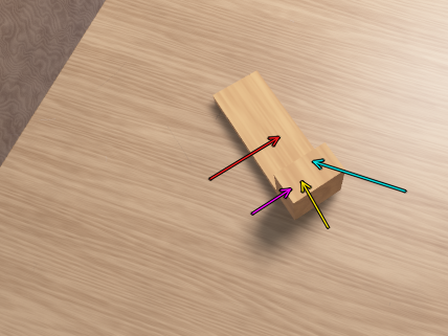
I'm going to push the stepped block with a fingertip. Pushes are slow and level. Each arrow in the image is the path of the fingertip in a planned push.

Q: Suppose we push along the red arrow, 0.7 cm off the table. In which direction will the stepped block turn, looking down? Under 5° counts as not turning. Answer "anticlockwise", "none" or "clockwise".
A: clockwise
